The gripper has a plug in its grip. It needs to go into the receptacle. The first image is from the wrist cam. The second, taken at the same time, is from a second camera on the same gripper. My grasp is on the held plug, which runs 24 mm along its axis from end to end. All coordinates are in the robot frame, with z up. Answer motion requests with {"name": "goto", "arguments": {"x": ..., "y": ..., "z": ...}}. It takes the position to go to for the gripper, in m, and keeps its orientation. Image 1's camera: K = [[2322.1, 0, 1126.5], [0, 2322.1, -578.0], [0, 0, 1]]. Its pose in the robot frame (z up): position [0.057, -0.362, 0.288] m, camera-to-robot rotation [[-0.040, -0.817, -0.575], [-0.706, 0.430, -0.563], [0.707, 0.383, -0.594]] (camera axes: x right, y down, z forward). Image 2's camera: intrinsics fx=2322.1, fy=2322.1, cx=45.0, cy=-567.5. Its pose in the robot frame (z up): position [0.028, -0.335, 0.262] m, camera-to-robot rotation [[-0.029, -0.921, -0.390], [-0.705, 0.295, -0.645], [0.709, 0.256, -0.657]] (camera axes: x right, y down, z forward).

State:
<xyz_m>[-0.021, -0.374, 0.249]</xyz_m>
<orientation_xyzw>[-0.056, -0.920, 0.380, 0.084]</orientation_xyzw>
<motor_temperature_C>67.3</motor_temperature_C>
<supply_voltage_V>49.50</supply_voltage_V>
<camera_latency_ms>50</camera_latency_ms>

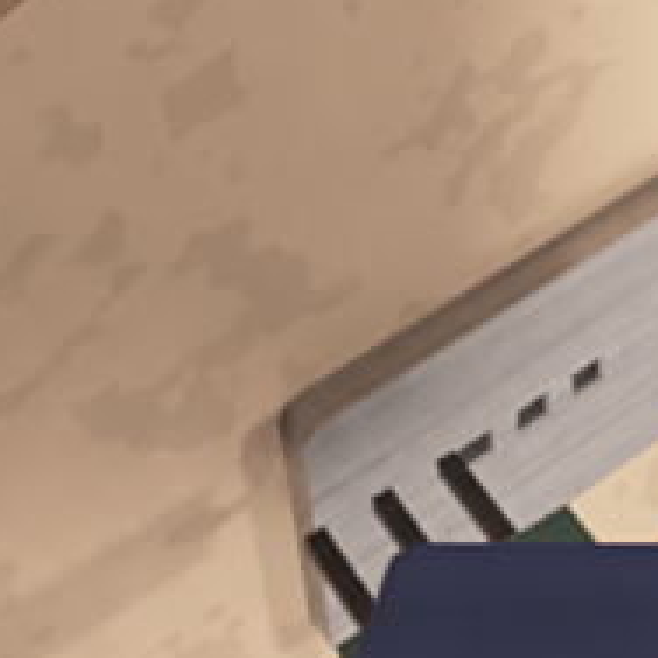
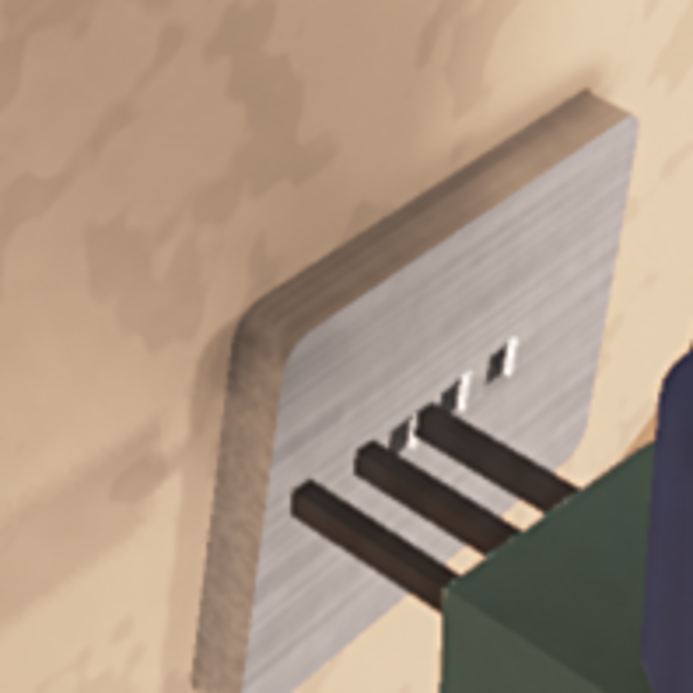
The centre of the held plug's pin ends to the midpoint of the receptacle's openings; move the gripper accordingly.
{"name": "goto", "arguments": {"x": -0.025, "y": -0.381, "z": 0.247}}
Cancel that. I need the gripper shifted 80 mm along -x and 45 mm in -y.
{"name": "goto", "arguments": {"x": -0.101, "y": -0.419, "z": 0.249}}
